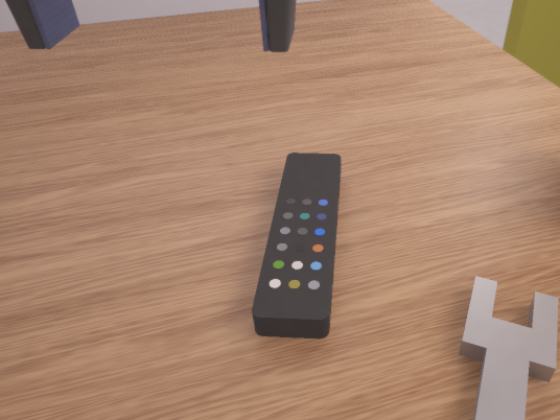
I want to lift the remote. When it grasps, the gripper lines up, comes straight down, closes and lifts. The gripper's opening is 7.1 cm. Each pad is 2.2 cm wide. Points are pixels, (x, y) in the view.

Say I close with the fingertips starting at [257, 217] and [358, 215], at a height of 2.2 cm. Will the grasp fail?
Yes
